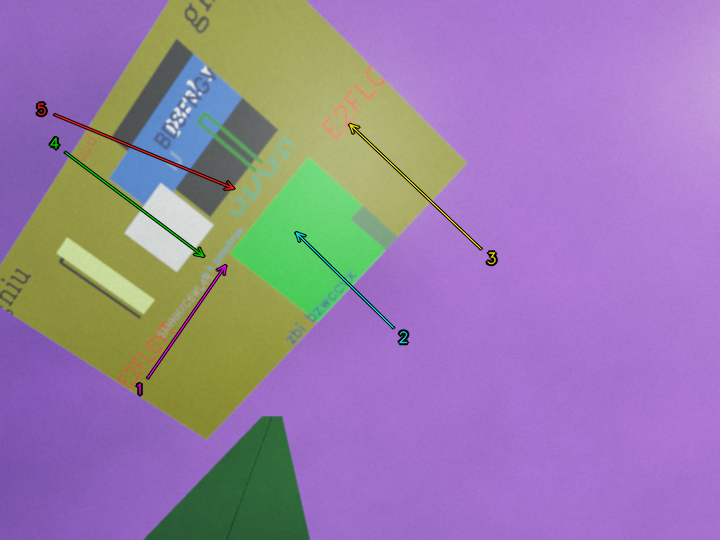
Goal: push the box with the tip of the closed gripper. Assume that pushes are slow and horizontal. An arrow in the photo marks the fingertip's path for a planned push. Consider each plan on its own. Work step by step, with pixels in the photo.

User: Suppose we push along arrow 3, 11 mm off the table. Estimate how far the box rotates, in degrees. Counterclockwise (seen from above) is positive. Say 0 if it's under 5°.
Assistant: Center of mass: (256, 206)
Path: (480, 248) to (350, 124)
Looking along the push, its line passes 28 mm right of the center of mass.
Pushing on the right turns it counterclockwise.
Answer: 38

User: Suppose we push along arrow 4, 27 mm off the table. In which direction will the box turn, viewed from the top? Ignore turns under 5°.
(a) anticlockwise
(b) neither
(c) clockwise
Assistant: Center of mass: (256, 206)
Path: (65, 152) to (203, 256)
Looking along the push, its line passes 19 mm right of the center of mass.
Pushing on the right turns it counterclockwise.
Answer: a
